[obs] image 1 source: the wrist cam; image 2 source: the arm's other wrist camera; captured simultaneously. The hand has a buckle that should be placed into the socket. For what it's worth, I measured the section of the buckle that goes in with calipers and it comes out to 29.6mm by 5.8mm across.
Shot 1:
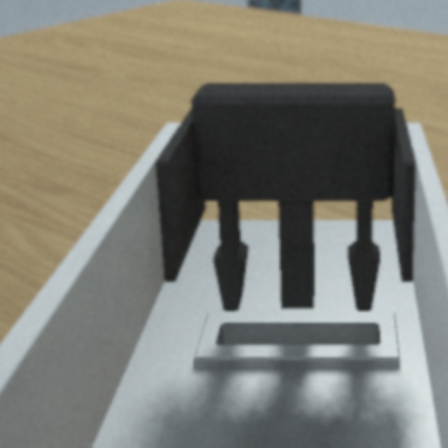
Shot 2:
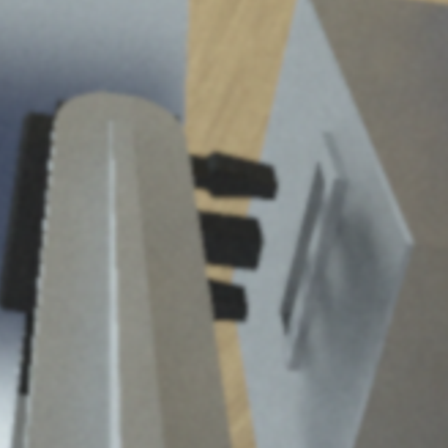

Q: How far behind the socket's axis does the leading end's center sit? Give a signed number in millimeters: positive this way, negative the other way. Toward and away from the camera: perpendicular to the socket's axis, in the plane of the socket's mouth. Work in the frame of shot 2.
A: 0.0

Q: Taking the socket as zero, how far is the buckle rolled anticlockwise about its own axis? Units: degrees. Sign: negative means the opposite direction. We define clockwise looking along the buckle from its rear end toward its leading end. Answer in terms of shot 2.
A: 0

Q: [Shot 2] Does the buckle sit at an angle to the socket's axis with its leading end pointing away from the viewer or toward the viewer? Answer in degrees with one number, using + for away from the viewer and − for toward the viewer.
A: 0
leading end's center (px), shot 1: (298, 300)
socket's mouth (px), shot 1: (299, 333)
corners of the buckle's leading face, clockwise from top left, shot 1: (228, 290), (371, 290), (372, 311), (222, 311)
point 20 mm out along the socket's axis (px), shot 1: (297, 236)
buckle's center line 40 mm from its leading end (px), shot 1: (294, 92)
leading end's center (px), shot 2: (259, 244)
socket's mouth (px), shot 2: (301, 250)
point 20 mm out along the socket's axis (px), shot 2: (179, 233)
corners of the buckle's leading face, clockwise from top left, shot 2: (273, 163), (279, 185), (245, 324), (241, 298)
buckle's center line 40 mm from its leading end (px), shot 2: (12, 211)
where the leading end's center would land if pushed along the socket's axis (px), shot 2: (301, 250)
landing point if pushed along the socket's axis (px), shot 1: (299, 333)
